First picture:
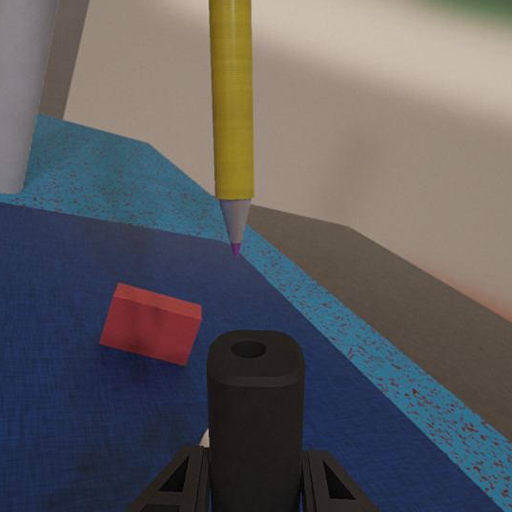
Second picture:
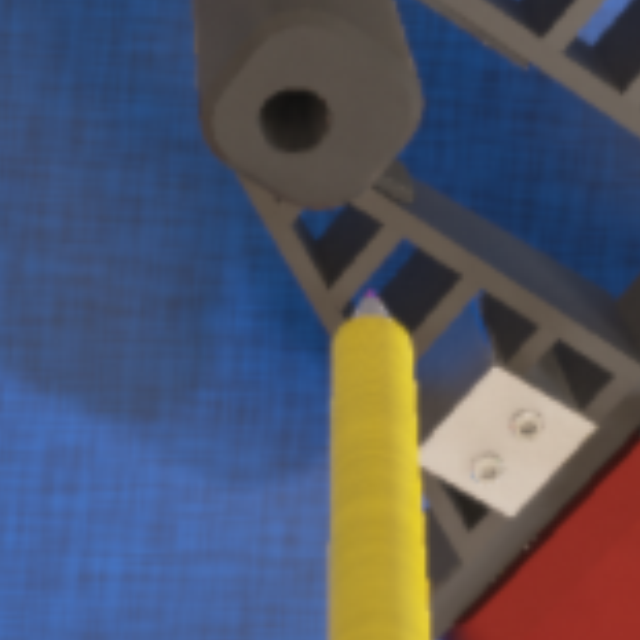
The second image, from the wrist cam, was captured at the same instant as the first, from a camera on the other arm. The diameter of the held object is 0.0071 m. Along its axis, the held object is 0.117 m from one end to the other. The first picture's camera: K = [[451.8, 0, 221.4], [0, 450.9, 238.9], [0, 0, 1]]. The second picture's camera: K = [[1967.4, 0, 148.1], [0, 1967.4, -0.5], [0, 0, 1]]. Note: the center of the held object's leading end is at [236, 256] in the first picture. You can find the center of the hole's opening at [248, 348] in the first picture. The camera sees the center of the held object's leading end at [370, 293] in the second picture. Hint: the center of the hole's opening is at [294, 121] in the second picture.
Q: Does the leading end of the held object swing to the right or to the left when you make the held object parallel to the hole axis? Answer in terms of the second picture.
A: Left
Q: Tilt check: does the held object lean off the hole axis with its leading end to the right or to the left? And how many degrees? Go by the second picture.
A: 5° right
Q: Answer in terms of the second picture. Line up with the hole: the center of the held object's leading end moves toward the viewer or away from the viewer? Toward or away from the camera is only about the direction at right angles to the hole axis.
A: Toward
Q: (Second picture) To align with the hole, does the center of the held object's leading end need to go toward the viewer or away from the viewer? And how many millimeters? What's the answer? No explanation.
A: 7.5 mm toward
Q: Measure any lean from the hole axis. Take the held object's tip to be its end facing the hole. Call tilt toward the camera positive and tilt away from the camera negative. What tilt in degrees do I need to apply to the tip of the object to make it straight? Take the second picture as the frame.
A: +4°
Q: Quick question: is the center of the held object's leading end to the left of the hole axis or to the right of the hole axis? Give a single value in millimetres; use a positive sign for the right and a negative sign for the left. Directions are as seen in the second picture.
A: 4.3
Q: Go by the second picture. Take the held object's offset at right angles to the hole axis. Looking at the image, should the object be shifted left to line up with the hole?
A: Yes
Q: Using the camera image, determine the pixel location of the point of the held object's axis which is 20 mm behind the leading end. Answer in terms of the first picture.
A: [233, 145]
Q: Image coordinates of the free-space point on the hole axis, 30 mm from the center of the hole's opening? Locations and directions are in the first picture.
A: [247, 214]
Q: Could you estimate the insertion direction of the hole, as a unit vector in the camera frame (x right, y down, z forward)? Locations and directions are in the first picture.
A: [0.02, 0.95, 0.30]
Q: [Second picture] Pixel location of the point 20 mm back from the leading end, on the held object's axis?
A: [373, 403]
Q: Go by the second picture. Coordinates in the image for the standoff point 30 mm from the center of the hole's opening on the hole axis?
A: [317, 264]
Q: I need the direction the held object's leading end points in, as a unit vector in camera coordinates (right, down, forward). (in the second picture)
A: [0.09, -0.33, 0.94]
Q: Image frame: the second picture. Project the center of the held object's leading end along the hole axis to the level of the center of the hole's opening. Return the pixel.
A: [346, 176]
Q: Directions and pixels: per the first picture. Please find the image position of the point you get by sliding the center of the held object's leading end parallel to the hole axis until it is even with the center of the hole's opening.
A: [237, 370]
